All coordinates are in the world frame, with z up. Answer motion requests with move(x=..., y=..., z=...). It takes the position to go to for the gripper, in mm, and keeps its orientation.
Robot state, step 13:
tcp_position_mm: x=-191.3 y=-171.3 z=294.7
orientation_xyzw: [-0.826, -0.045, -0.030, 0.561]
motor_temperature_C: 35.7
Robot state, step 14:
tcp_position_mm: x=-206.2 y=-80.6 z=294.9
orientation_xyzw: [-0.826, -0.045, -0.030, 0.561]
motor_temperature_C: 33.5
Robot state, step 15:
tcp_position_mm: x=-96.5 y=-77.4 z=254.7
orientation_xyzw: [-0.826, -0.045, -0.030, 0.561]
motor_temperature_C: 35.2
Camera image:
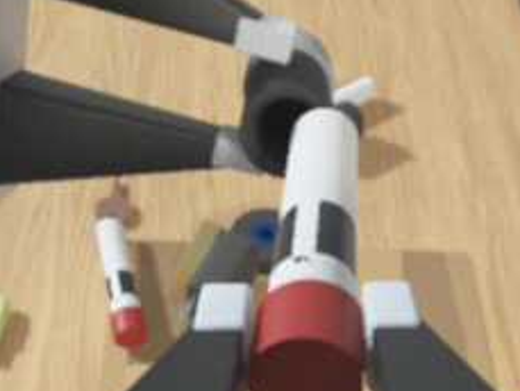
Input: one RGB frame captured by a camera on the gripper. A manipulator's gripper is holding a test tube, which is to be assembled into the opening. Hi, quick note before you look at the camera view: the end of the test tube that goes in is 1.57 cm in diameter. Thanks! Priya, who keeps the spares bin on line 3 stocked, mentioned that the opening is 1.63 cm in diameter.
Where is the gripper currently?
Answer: x=-96.5 y=-77.4 z=254.7
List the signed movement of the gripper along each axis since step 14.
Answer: x=109.7 y=3.2 z=-40.2
